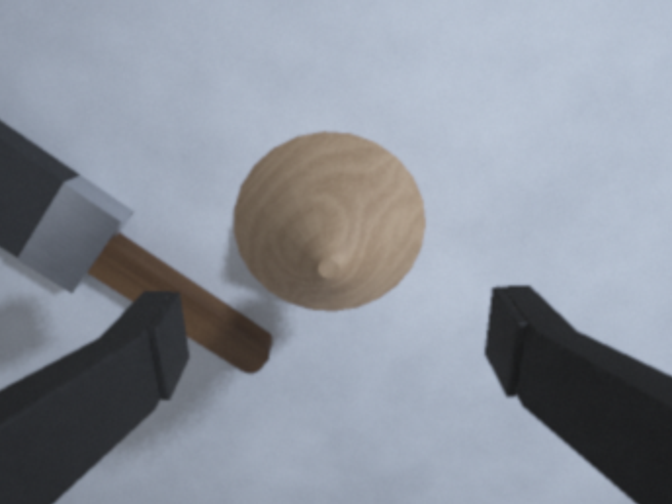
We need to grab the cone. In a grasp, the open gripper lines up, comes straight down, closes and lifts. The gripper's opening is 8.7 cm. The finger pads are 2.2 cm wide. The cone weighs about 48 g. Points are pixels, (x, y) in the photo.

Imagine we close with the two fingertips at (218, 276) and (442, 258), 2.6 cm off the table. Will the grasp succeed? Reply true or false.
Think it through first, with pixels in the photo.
Way in: clear.
The fingers overlap it by 1.4 cm from their tips.
They meet a corner or a slope.
That's too steep for friction to hold.
Answer: false
